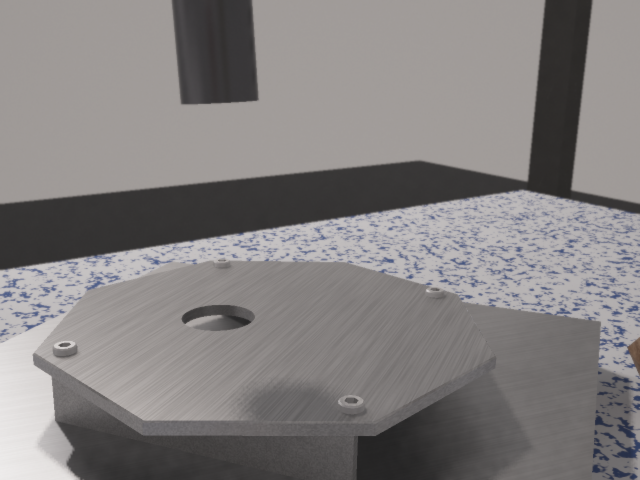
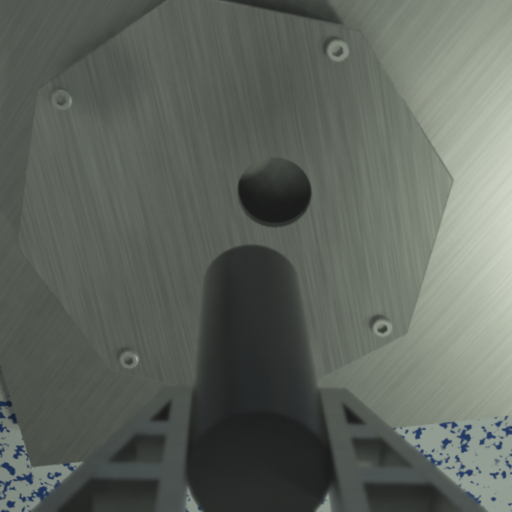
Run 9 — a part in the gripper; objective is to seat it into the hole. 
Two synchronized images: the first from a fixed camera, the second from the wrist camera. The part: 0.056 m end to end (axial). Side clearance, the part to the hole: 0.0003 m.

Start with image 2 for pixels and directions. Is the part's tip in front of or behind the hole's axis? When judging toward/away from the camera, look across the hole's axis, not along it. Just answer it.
In front

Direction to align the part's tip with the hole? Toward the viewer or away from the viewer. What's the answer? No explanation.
Away

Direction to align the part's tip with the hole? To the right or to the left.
Right

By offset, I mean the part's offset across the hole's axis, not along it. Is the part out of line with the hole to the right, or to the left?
left

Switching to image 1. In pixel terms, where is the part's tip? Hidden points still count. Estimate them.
[220, 102]

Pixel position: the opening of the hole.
[218, 317]

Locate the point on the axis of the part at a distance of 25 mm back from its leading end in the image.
[212, 5]

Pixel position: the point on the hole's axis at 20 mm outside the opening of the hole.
[217, 252]

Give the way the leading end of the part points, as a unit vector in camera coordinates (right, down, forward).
[0.04, 0.97, 0.22]

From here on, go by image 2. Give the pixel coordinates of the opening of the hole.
[274, 192]

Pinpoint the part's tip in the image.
[251, 290]

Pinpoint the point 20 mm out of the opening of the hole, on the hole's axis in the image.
[271, 219]

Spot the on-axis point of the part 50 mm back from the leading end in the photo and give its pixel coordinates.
[257, 444]

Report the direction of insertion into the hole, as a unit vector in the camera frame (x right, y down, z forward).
[0.09, -0.28, 0.95]

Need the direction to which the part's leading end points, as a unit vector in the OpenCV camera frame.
[0.01, -0.29, 0.96]

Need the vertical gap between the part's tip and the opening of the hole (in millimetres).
63 mm

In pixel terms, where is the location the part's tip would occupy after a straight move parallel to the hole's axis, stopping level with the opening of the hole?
[264, 188]

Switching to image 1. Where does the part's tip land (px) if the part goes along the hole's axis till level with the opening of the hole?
[223, 320]
